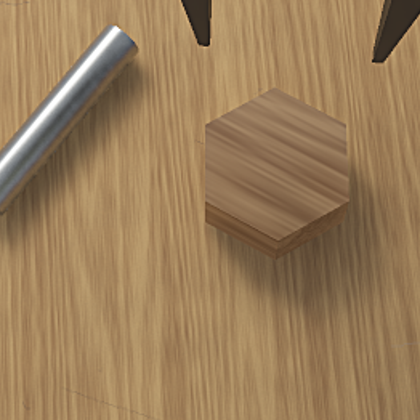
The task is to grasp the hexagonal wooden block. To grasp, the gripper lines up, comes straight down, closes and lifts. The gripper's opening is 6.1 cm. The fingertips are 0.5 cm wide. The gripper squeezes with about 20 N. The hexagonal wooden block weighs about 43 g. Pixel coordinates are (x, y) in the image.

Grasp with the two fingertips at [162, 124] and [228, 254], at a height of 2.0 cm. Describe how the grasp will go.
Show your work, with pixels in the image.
Way in: clear.
The fingers overlap it by 0.6 cm from their tips.
They only catch its edge, so the first finger pushes it aside.
Answer: A finger catches its edge, and pushes it aside.
